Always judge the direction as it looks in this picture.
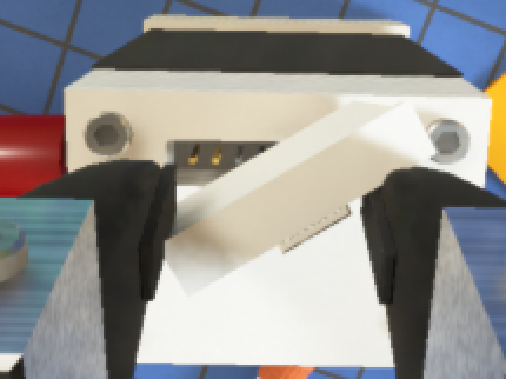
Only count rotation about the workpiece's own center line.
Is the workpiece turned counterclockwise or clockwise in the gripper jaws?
counterclockwise
